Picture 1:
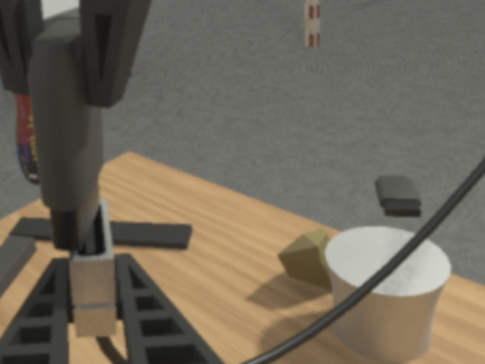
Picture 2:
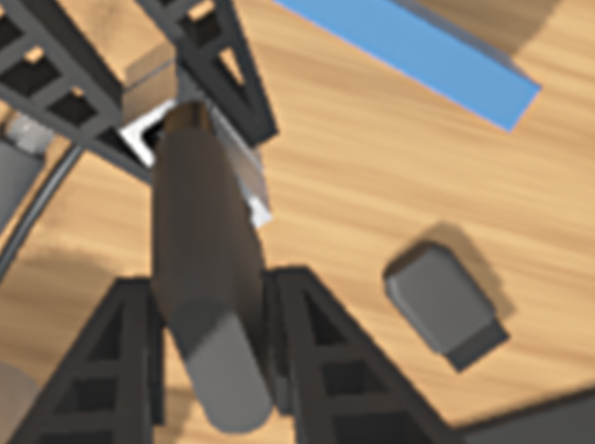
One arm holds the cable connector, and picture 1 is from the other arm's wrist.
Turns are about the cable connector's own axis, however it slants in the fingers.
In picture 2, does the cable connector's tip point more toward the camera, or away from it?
Away
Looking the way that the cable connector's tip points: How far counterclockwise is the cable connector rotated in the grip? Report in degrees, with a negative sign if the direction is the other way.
+15.5
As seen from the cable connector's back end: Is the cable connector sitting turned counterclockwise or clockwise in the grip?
Counterclockwise
